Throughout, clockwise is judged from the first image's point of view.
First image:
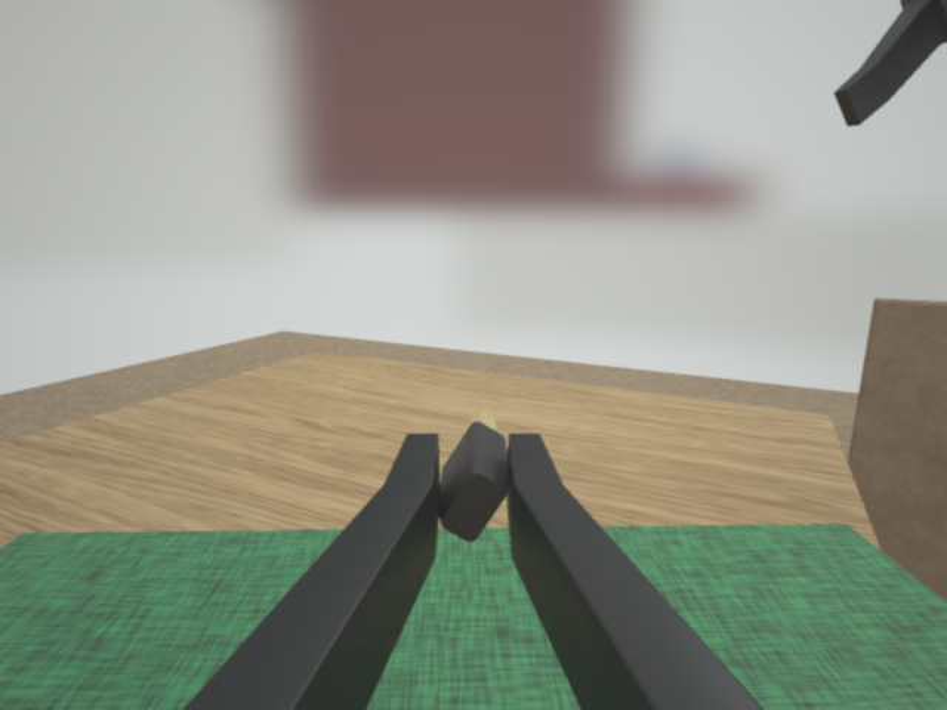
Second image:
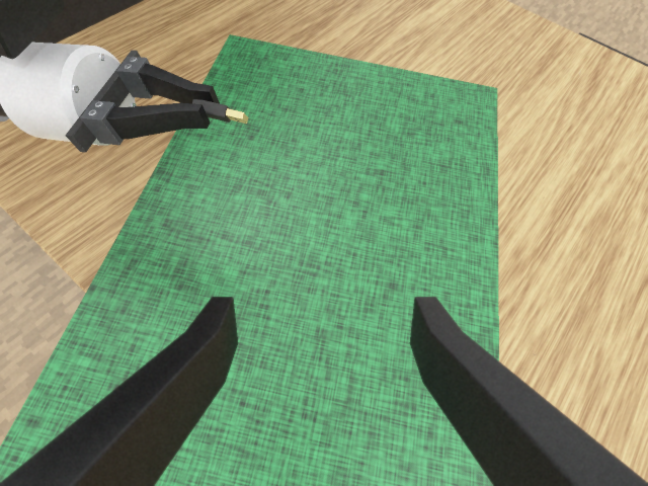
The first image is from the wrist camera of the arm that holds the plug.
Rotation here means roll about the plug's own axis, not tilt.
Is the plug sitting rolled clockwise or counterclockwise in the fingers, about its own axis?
Clockwise
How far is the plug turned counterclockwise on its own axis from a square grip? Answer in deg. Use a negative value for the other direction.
-32
